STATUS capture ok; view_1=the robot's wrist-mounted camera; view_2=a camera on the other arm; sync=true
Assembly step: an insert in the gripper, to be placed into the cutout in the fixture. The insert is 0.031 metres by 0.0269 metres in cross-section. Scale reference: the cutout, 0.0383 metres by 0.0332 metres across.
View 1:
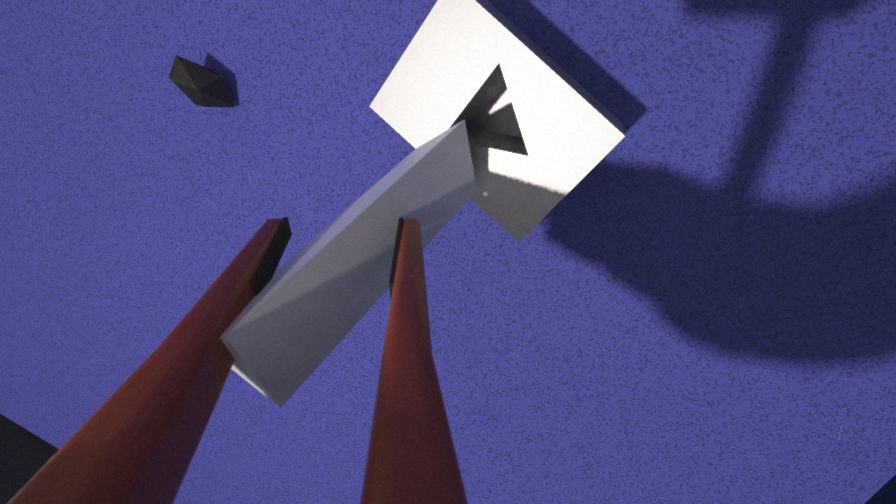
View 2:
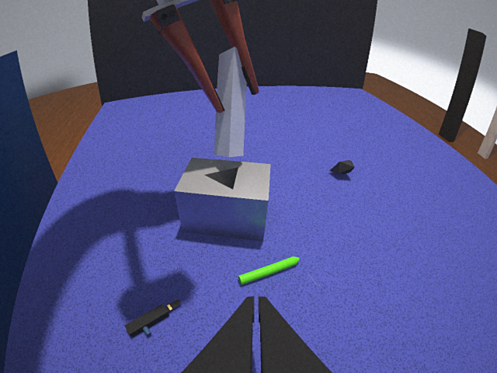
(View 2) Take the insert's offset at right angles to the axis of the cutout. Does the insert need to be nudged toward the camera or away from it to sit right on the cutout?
Toward it
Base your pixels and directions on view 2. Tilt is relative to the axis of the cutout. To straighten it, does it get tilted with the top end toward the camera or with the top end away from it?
Top toward
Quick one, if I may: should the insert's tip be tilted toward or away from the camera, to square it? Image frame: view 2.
Away
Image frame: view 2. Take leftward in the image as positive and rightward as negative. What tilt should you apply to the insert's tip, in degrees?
-3°
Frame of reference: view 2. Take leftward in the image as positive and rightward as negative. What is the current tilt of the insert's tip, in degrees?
3°
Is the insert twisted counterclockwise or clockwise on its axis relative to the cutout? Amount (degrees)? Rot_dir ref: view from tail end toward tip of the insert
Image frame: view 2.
20° clockwise
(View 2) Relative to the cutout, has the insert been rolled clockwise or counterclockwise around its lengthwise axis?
clockwise
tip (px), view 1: (451, 153)
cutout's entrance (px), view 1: (488, 120)
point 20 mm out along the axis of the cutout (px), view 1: (476, 124)
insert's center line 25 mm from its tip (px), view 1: (416, 187)
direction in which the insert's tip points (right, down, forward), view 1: [0.53, -0.62, 0.58]
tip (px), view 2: (228, 155)
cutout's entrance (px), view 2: (225, 176)
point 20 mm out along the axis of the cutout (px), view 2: (224, 160)
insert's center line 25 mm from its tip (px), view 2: (229, 131)
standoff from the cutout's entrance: 15 mm
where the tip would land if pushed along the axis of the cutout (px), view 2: (228, 167)
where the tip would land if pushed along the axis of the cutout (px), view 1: (462, 148)
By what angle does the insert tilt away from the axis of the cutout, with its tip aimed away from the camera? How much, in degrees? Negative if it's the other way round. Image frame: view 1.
-24
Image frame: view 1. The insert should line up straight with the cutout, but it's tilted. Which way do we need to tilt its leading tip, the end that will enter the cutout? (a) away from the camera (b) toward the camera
a
